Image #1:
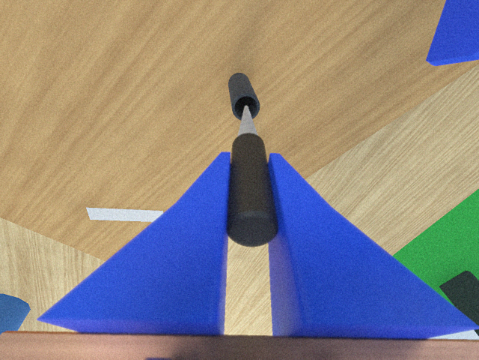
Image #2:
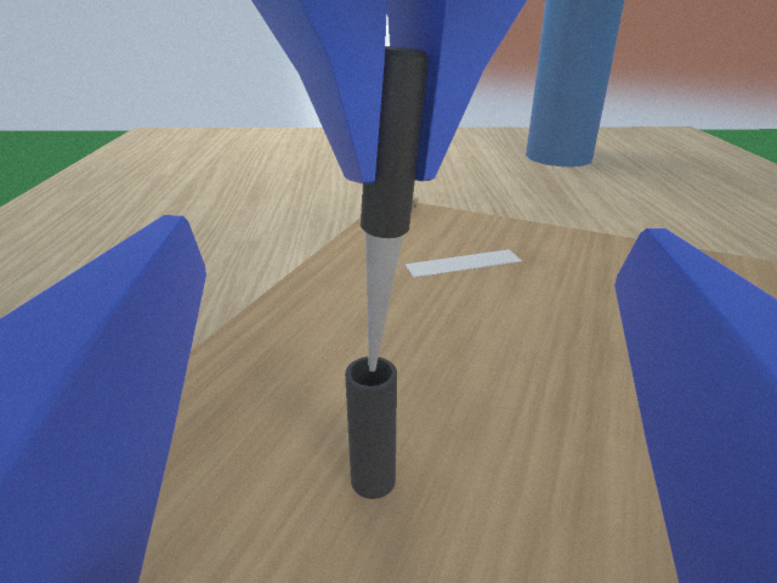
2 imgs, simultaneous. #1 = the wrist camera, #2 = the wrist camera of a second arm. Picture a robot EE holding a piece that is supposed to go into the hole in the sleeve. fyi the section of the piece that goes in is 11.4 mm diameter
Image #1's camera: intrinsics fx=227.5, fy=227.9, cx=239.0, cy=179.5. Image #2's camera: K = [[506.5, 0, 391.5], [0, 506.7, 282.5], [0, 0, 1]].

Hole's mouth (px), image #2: (371, 371)
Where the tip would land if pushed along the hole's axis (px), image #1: (245, 106)
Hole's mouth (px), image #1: (246, 107)
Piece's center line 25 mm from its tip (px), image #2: (377, 306)
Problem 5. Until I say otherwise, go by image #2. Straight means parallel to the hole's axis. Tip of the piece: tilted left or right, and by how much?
Left by 5°
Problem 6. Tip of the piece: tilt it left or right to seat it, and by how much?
Right by 5°
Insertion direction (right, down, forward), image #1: [-0.08, -0.60, 0.80]
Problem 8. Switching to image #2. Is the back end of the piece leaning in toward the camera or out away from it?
away
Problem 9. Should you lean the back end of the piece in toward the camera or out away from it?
toward
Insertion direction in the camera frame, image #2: [-0.01, 0.86, 0.51]
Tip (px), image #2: (372, 369)
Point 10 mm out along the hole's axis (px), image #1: (247, 113)
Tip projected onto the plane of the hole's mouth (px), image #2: (372, 373)
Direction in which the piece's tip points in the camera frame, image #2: [-0.09, 0.87, 0.48]
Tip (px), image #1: (246, 107)
